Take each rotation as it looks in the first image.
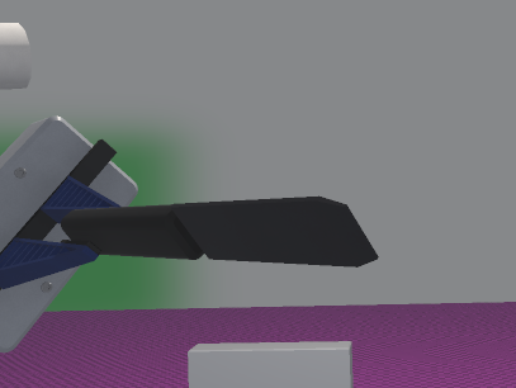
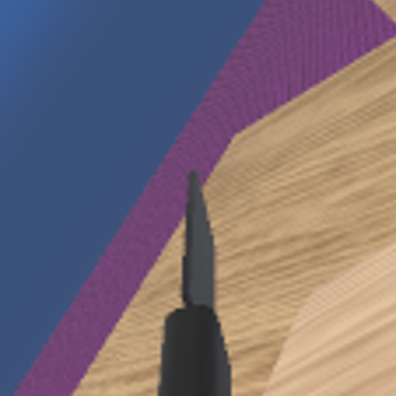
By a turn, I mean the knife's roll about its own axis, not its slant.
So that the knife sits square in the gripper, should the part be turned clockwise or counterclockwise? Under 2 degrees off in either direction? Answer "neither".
Counterclockwise
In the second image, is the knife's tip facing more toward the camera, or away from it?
Away
